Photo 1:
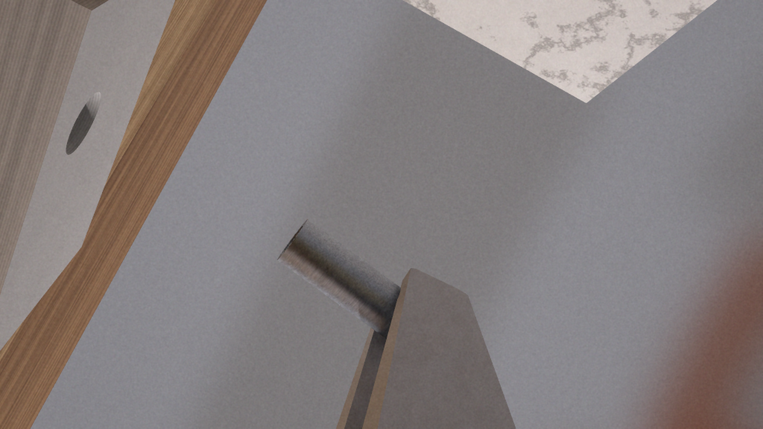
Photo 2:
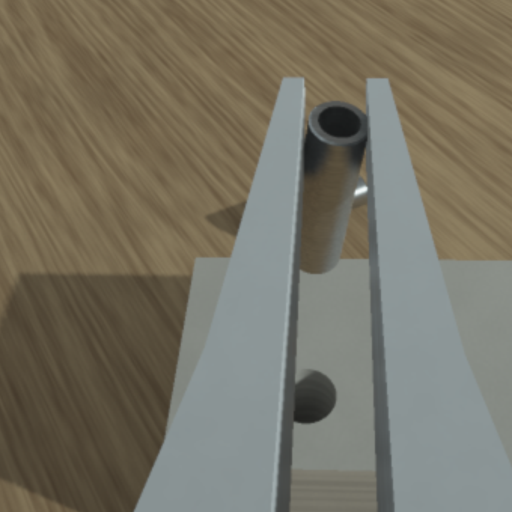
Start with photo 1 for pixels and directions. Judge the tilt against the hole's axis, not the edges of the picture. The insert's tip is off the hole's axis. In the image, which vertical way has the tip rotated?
Up

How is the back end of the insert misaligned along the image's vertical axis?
Tilted down

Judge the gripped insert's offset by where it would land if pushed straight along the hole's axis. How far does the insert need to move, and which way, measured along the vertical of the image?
3 mm toward the top

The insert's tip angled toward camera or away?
away

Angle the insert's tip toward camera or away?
toward

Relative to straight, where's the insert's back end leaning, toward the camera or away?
It's leaning toward the camera.
